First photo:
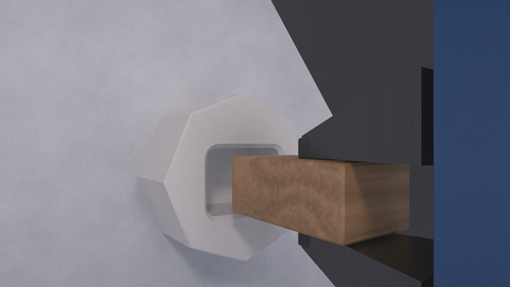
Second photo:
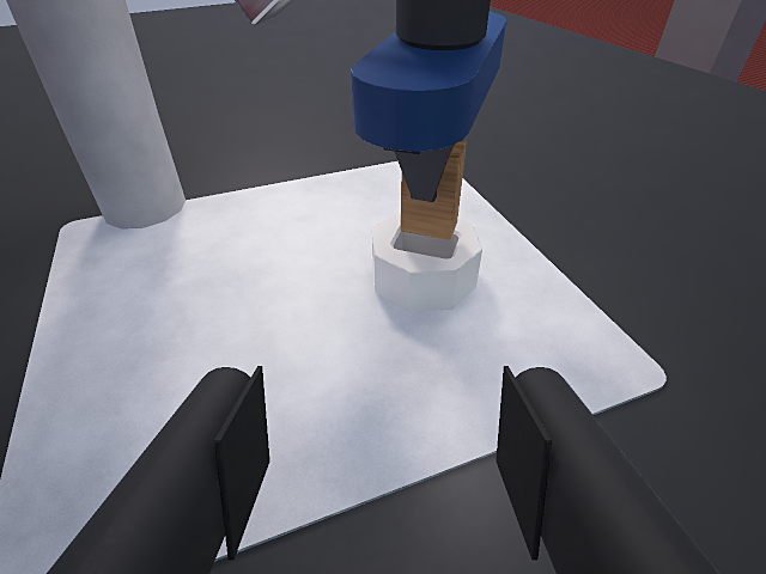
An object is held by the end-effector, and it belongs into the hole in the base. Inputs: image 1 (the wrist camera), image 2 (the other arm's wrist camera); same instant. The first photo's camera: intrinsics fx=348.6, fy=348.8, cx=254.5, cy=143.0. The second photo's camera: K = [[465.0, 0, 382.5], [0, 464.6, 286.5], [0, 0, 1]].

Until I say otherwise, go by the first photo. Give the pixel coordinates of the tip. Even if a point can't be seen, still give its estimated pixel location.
(264, 181)
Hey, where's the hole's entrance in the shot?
(248, 180)
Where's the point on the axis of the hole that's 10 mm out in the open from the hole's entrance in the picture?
(261, 182)
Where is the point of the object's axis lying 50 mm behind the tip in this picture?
(356, 196)
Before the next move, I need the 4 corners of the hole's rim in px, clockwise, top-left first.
(208, 148), (282, 147), (281, 208), (208, 218)
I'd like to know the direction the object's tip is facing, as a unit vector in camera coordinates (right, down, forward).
[-0.59, -0.01, 0.81]
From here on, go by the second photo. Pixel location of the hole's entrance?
(426, 239)
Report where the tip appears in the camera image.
(429, 226)
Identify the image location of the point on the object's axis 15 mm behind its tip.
(430, 207)
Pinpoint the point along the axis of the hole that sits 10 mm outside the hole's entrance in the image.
(427, 227)
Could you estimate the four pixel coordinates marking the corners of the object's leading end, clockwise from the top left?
(410, 214), (456, 222), (449, 240), (401, 231)
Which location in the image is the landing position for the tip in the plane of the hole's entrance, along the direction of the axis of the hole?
(428, 239)
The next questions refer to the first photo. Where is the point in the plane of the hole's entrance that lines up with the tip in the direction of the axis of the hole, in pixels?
(250, 179)
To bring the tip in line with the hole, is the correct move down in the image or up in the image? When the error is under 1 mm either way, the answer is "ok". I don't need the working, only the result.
ok
